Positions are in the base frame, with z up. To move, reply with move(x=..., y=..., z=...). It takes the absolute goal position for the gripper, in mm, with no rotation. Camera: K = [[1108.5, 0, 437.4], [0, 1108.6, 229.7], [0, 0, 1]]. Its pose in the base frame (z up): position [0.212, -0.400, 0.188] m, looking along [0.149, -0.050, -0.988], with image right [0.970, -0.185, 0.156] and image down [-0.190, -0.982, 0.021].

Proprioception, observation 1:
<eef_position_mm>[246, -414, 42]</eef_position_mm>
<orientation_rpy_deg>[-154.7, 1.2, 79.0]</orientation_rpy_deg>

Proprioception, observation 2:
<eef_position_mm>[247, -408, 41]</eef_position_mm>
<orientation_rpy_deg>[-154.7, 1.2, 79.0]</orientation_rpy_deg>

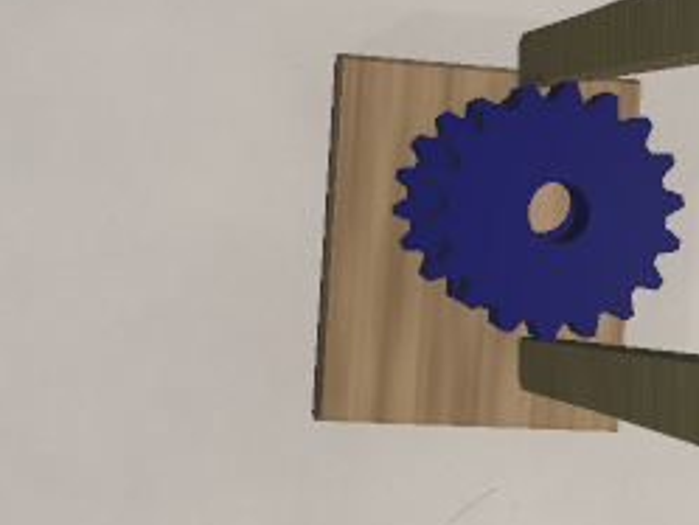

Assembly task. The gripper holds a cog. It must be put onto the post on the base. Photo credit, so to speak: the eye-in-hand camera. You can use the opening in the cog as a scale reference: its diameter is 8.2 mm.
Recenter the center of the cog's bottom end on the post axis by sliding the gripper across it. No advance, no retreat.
move(x=247, y=-407, z=41)
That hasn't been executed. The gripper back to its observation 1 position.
move(x=246, y=-414, z=42)
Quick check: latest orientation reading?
[-154.7, 1.2, 79.0]
